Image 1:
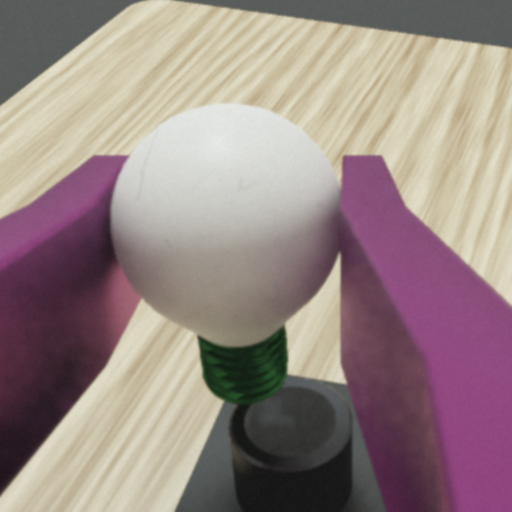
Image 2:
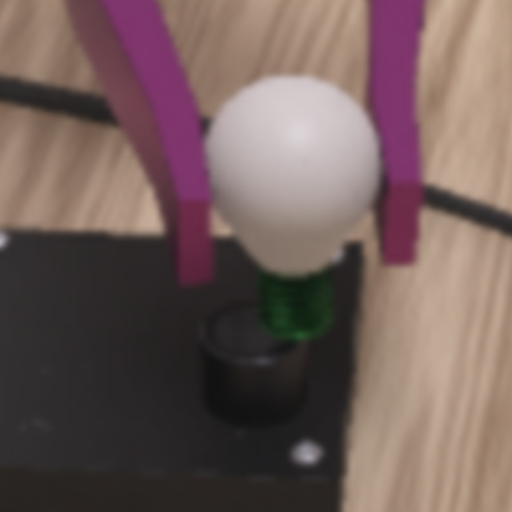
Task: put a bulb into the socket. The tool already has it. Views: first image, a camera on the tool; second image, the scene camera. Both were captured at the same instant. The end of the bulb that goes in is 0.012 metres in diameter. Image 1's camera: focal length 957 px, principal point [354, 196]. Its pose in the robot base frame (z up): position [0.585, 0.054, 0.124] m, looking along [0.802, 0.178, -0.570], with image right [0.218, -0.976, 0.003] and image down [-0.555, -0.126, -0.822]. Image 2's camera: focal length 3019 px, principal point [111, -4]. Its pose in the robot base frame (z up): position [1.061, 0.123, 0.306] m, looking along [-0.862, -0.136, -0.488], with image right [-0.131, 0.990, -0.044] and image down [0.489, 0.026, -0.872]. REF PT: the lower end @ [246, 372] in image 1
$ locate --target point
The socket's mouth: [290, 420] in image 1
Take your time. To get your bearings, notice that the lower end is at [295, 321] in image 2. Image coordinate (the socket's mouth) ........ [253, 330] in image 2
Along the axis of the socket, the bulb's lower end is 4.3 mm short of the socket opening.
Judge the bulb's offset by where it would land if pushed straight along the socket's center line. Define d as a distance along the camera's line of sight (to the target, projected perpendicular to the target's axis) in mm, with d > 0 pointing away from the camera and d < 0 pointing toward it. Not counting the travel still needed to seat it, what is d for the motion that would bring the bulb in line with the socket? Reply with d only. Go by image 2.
3.9
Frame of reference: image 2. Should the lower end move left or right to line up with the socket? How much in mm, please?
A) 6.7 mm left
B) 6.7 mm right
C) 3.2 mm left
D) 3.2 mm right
A
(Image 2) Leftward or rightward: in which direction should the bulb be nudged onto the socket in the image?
Leftward
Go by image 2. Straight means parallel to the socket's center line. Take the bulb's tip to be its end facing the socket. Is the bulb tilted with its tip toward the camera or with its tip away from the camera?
It's tilted 5° with its tip toward the camera.
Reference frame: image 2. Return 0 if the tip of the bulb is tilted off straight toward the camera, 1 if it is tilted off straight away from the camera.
0
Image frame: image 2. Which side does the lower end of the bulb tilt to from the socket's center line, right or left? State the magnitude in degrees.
0°
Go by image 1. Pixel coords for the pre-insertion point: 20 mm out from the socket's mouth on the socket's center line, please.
[285, 308]
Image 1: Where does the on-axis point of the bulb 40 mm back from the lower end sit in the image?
[220, 135]
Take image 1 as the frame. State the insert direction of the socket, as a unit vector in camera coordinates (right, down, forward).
[0.00, 0.82, 0.57]
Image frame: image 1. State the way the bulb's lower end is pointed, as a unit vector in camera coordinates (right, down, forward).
[0.00, 0.77, 0.64]
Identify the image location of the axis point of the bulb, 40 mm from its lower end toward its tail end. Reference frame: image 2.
[289, 93]
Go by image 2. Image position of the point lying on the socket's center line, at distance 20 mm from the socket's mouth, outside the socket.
[250, 224]
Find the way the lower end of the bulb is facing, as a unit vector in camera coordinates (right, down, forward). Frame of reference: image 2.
[0.05, 0.91, 0.41]
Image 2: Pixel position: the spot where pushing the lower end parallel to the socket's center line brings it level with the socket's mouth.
[296, 343]
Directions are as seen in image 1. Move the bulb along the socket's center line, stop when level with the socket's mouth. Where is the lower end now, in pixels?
[248, 394]
